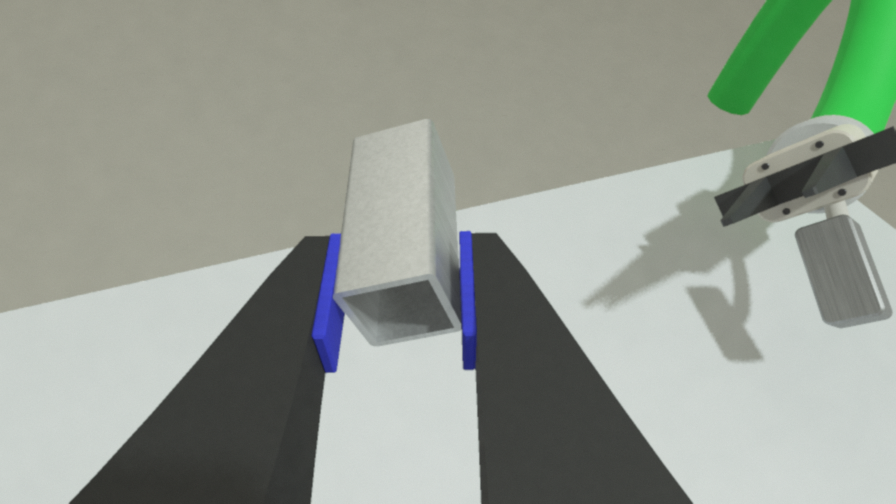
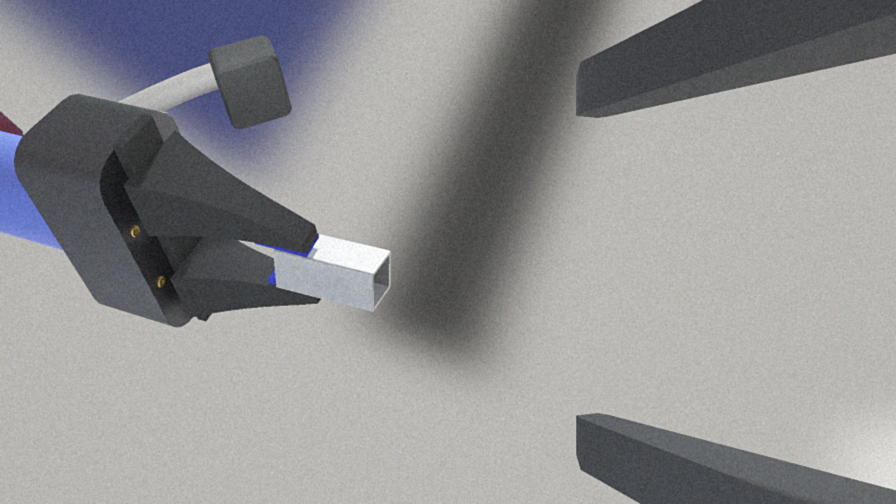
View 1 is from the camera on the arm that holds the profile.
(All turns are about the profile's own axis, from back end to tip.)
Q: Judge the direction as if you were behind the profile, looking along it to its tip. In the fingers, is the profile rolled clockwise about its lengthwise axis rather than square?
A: no
